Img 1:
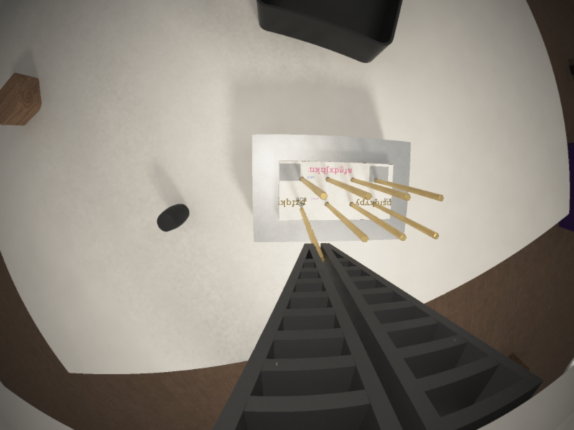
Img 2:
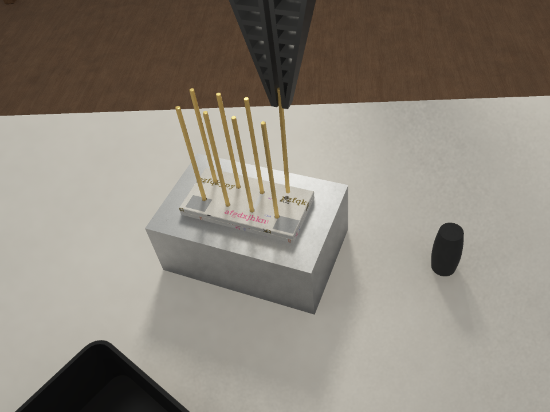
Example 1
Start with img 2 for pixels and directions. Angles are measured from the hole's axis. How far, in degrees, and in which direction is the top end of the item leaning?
1.5° to the right

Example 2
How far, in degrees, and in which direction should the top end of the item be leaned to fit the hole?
1.5° to the left

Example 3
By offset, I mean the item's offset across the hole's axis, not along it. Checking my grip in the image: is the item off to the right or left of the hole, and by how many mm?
Right, 1.4 mm

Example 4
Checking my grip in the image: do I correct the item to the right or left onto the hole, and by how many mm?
Left, 1.4 mm

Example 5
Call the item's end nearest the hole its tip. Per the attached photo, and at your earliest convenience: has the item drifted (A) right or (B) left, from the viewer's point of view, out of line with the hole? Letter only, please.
A

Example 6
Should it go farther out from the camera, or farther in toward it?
Farther in toward the camera, 2.5 mm.

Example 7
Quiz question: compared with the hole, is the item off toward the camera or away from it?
Away from it
